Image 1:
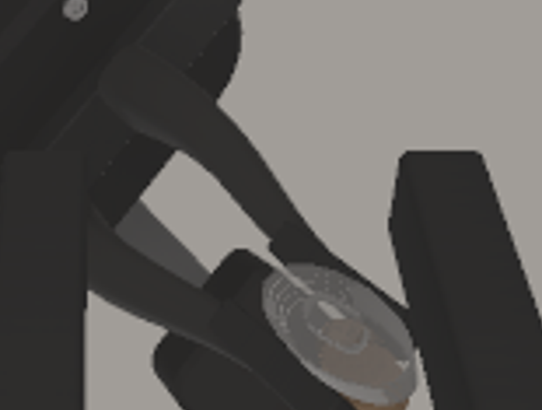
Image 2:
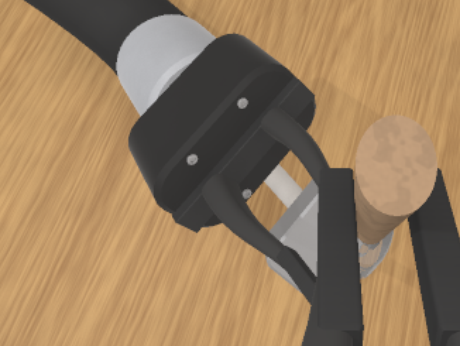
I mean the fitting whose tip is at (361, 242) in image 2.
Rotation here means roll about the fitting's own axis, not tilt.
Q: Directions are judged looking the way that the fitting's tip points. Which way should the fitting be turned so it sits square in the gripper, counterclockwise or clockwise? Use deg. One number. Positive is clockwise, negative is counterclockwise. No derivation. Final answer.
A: -11
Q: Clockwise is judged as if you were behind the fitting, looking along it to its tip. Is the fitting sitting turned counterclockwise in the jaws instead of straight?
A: no
